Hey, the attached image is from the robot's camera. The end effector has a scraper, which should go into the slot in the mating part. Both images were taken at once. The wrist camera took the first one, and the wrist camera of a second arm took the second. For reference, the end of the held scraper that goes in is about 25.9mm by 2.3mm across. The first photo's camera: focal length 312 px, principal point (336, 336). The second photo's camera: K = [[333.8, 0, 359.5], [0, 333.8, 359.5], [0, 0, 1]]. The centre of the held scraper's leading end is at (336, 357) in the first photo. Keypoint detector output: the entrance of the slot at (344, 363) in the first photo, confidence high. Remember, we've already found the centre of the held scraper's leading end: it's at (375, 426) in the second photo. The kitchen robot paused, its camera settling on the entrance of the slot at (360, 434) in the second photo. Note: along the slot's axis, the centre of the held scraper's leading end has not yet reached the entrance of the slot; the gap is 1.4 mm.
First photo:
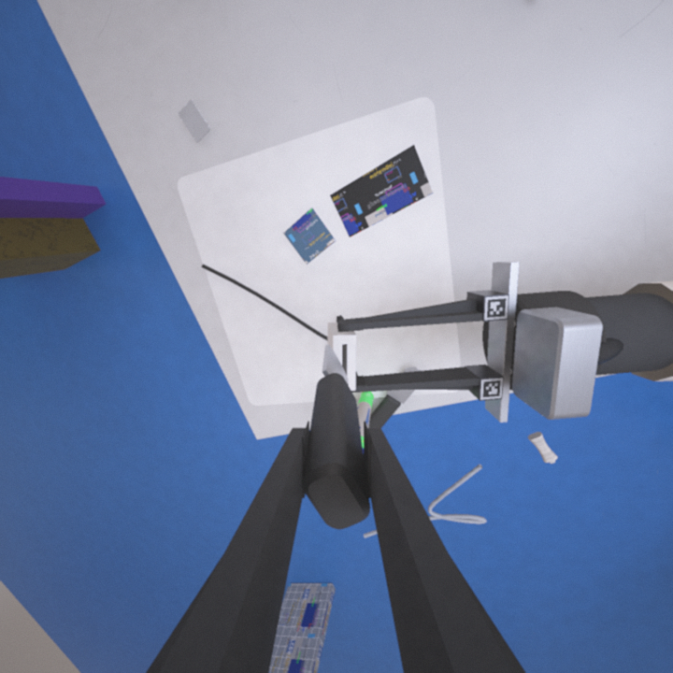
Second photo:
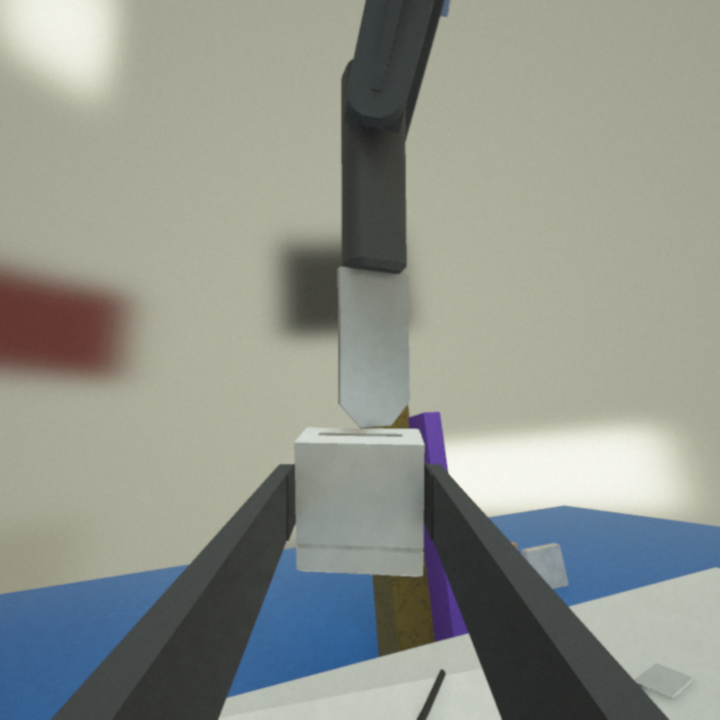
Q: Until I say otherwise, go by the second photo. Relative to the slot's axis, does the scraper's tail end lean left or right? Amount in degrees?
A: 0 deg
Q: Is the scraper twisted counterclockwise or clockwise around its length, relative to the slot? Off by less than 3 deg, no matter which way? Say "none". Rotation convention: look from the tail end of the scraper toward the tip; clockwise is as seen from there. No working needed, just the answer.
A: Counterclockwise
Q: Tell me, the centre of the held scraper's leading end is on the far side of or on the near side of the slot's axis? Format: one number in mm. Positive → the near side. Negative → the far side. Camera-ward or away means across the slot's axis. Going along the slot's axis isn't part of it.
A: -5.1
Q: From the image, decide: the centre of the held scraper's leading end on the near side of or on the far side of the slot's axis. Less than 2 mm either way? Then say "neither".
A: Far side
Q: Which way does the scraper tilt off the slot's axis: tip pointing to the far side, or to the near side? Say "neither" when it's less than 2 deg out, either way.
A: Near side
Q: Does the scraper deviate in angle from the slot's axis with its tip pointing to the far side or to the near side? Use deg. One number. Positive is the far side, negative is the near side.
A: -6
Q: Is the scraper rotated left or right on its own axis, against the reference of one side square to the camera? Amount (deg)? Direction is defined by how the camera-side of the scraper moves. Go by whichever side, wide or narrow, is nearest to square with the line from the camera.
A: Right, 27 deg
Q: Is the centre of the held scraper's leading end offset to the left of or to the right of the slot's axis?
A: Right
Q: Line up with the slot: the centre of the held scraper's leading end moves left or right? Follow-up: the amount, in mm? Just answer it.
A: Left, 5.1 mm
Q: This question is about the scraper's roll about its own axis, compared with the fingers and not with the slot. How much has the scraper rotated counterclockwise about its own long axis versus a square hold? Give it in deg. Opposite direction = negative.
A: 28
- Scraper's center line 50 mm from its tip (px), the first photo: (336, 390)
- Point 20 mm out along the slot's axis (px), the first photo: (349, 375)
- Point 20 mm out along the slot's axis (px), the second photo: (359, 372)
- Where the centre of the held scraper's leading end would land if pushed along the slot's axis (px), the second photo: (375, 430)
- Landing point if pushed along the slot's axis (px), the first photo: (336, 357)
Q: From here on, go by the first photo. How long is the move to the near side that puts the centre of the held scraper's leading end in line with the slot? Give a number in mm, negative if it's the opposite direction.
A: -6.4
